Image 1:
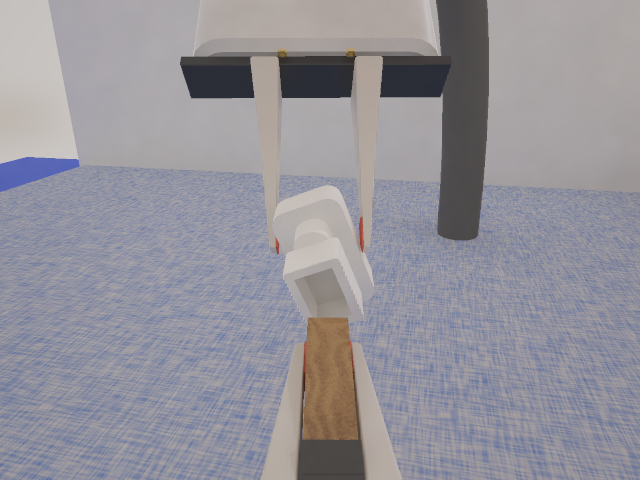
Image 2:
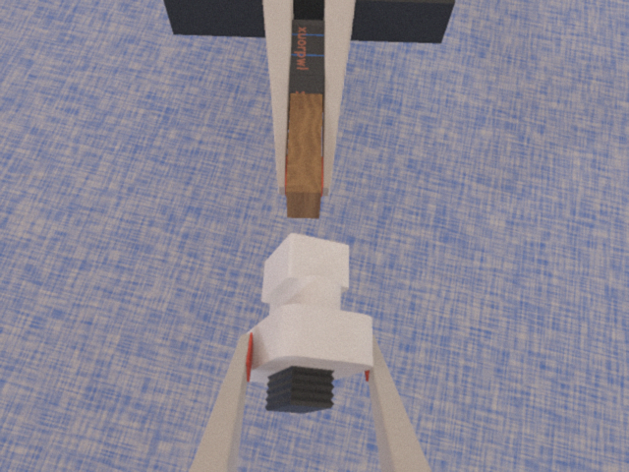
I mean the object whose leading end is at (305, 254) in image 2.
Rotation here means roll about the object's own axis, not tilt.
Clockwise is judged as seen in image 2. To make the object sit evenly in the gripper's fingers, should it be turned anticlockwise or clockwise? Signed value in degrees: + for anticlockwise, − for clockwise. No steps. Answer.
+21
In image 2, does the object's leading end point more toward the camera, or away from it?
away
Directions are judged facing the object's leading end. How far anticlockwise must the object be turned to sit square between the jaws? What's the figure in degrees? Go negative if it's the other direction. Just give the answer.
-21
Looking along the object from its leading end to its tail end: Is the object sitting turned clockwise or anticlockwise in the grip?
anticlockwise
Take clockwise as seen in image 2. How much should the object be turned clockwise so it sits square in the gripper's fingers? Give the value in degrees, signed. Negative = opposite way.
-21
